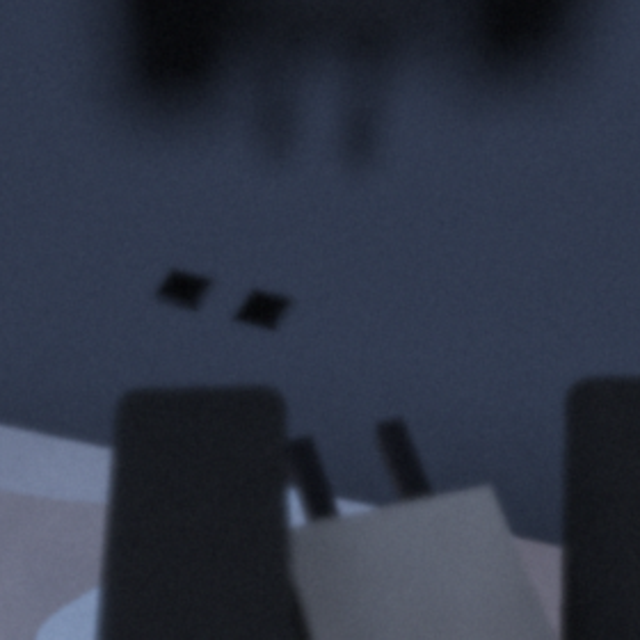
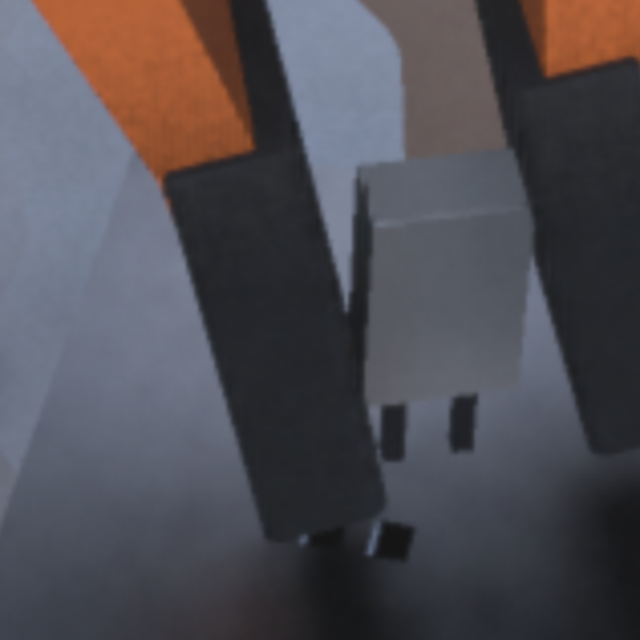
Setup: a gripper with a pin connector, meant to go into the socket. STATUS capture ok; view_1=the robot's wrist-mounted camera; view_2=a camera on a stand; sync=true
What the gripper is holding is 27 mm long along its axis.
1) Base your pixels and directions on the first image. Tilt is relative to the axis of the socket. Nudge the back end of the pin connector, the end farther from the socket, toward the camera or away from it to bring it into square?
Away from it
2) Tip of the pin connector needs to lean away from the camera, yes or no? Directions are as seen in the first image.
No
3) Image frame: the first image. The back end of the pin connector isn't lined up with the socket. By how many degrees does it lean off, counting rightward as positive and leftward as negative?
+10°
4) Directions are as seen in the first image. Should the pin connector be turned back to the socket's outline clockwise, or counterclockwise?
clockwise
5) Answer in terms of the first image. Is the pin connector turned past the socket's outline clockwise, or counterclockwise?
counterclockwise
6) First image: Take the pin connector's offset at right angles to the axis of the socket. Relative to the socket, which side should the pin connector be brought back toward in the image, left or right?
Left
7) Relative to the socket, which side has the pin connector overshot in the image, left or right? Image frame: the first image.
Right
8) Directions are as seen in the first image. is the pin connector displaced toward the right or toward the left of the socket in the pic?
toward the right
